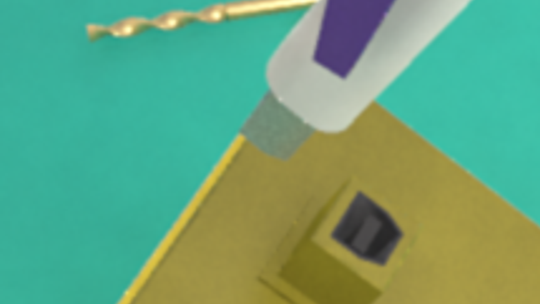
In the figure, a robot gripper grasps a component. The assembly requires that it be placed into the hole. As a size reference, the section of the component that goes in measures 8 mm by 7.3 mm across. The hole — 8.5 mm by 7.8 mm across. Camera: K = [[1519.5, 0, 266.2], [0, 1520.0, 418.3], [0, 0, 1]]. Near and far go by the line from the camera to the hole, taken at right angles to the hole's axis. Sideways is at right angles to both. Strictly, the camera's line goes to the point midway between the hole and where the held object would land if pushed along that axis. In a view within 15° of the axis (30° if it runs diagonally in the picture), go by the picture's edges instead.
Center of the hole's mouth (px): (369, 231)
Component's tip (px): (273, 131)
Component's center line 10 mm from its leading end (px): (307, 92)
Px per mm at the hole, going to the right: 7.0
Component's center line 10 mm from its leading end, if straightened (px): (303, 92)
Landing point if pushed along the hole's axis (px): (232, 183)
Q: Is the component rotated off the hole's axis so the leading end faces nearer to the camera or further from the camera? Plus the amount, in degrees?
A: Nearer, 2.4°
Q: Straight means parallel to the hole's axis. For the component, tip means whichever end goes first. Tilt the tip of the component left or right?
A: Right
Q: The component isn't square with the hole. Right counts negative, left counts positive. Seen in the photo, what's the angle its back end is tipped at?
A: -2.5°
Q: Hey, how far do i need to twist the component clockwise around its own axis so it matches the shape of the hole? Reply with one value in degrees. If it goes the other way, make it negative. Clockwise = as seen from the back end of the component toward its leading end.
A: 0.0
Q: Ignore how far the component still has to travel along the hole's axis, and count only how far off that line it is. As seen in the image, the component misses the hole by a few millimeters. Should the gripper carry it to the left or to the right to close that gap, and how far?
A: To the right, 19 mm
